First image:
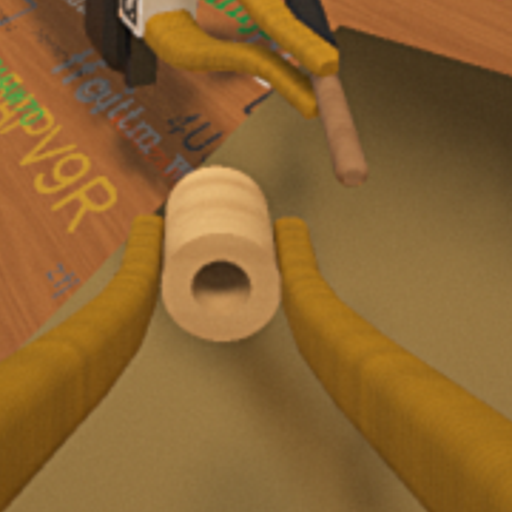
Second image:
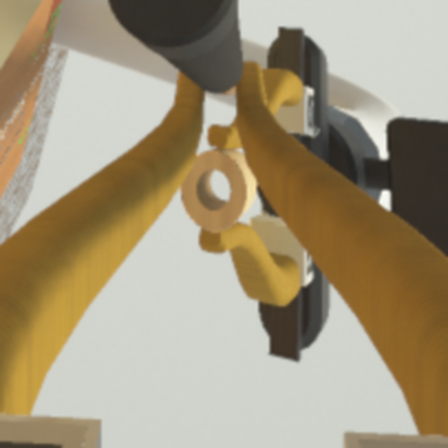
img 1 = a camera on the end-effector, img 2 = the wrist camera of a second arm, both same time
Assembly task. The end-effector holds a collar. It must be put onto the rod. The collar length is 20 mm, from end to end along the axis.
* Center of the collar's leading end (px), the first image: (216, 213)
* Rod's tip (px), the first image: (353, 177)
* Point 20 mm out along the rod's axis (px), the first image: (375, 255)
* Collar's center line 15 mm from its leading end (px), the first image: (219, 266)
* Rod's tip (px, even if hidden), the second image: (226, 83)
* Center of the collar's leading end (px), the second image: (213, 189)
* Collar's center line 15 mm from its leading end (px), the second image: (223, 183)
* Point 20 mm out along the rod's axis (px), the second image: (228, 87)
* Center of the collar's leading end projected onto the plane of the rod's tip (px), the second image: (211, 193)
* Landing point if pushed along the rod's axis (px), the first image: (216, 183)
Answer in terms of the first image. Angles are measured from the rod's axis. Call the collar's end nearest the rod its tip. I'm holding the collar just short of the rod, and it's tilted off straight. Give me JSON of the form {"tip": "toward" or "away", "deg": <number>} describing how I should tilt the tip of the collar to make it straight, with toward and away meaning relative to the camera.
{"tip": "toward", "deg": 7}
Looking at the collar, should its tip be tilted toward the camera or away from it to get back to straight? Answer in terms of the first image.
toward
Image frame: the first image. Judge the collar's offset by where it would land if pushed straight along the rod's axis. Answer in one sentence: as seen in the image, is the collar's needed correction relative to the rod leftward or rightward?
Its needed correction is rightward.
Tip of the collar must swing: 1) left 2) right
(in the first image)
2
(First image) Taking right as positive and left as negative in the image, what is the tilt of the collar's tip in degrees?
-3°
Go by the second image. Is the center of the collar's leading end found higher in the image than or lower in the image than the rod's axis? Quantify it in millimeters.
25 mm lower
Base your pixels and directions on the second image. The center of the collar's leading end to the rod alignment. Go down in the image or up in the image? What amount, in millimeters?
25 mm up
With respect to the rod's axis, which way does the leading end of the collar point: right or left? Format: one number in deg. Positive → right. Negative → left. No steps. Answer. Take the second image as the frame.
-8
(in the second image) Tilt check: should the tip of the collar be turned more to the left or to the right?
right
